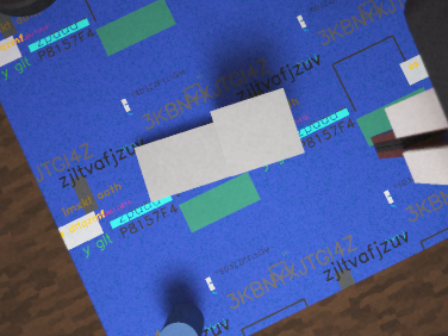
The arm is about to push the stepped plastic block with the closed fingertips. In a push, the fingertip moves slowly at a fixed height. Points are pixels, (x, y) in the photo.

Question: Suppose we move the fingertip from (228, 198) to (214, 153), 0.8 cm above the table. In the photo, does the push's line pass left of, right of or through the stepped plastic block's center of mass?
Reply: Left of it

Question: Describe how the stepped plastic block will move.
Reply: It slides, and turns clockwise by about 35° (seen from above).
